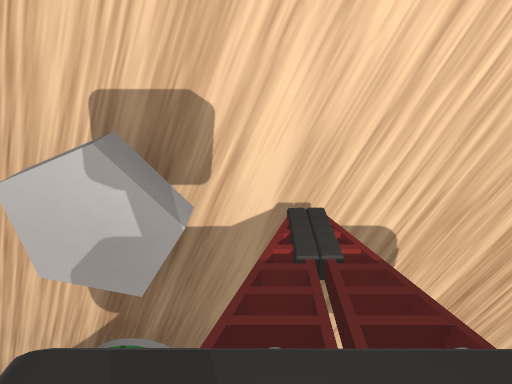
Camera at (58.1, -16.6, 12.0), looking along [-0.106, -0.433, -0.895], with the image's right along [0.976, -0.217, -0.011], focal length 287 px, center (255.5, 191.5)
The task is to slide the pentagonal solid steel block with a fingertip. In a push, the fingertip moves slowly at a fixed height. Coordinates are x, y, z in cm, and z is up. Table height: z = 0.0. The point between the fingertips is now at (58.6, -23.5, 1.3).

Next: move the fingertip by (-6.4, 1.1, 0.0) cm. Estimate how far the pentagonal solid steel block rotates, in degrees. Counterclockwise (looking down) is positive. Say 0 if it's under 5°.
0
